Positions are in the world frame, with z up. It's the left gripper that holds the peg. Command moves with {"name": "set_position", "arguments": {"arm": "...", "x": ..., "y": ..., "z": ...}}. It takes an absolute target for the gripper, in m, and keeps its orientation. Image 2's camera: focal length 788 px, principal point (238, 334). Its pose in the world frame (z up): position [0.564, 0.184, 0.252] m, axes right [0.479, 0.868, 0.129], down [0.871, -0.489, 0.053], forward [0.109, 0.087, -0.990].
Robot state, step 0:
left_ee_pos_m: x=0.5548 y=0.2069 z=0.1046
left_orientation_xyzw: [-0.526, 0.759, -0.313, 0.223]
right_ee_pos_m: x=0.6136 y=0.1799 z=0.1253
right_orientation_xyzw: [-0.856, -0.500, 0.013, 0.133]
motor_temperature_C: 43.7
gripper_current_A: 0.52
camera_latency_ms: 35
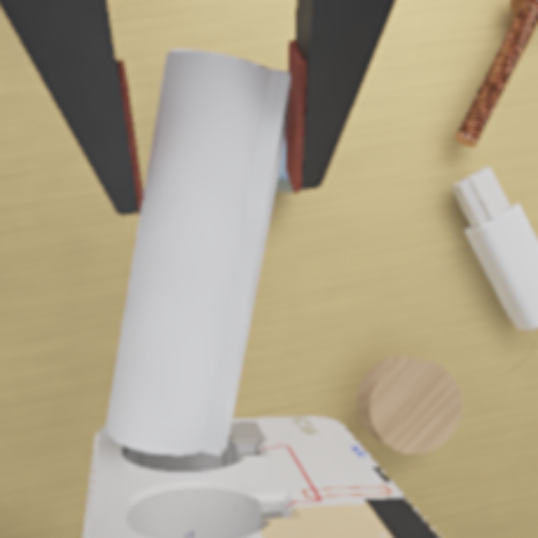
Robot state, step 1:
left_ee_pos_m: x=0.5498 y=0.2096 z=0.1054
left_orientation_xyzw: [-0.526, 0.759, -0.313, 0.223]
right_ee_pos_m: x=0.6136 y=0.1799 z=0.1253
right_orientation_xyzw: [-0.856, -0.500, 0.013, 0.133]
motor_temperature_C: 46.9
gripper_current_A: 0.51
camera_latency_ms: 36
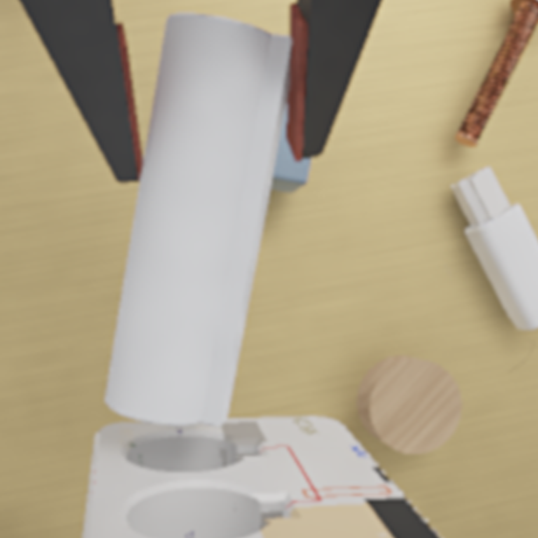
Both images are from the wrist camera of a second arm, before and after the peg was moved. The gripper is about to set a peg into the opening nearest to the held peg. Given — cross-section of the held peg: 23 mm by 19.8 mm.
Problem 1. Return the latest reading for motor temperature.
46.9 C
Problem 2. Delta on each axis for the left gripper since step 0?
x=-0.0050 y=0.0027 z=0.0008
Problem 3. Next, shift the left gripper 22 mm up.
{"name": "set_position", "arguments": {"arm": "left", "x": 0.5498, "y": 0.2096, "z": 0.1274}}
